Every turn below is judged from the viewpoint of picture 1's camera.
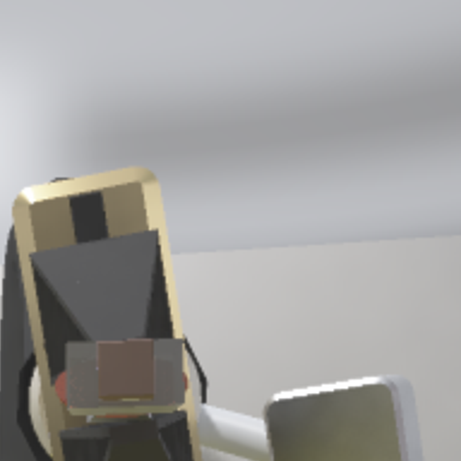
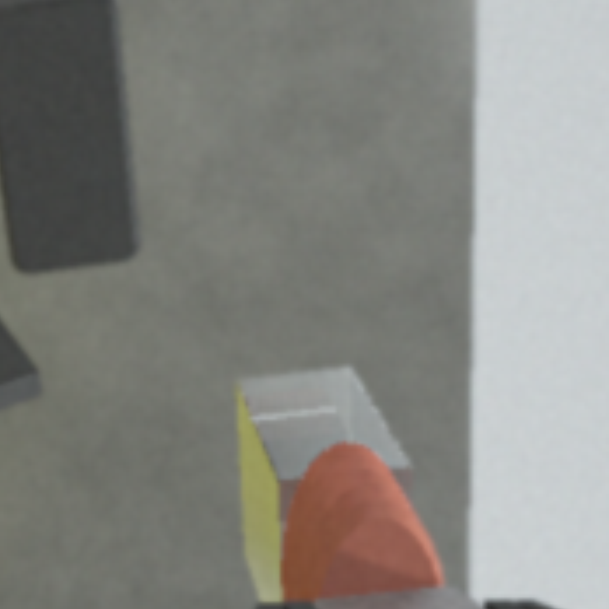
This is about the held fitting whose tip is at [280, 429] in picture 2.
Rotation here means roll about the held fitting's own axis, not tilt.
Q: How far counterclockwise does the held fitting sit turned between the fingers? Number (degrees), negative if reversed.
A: -8.1
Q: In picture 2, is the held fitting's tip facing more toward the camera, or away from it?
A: away
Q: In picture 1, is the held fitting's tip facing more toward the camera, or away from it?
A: toward
